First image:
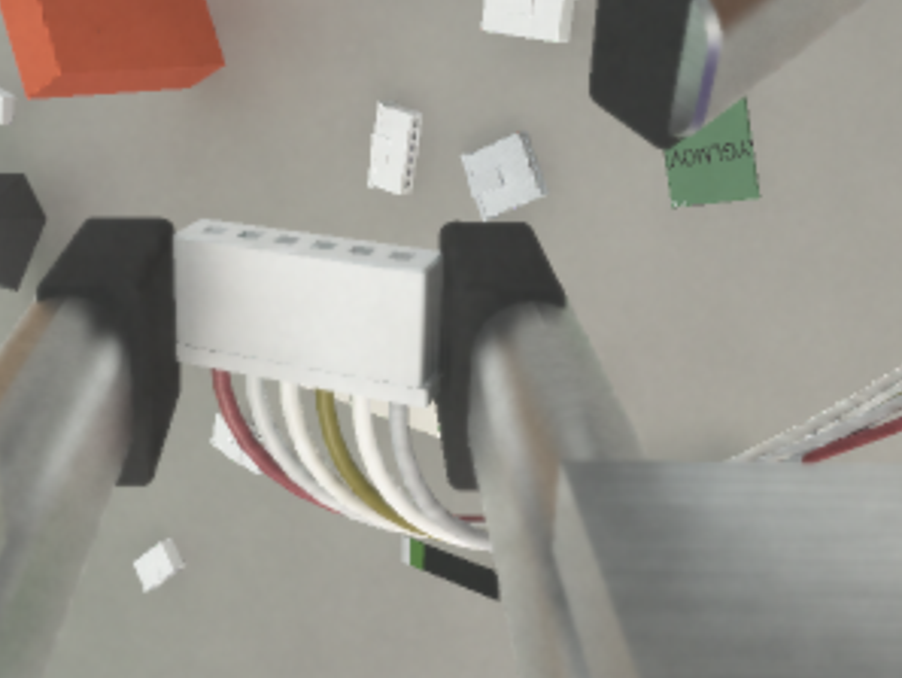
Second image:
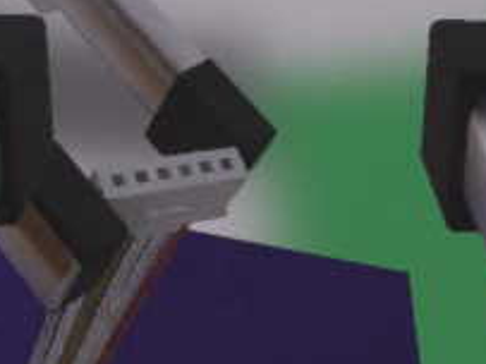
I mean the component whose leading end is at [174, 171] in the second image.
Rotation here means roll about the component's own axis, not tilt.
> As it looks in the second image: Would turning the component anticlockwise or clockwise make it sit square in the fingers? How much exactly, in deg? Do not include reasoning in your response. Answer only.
anticlockwise, 22.2 degrees
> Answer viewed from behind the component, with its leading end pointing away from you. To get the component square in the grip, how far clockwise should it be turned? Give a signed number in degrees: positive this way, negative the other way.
22.2
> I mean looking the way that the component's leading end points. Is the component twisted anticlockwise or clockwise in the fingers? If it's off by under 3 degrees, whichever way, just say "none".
anticlockwise
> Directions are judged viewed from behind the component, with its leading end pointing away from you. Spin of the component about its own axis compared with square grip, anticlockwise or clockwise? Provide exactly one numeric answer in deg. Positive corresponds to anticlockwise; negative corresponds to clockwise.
22.2
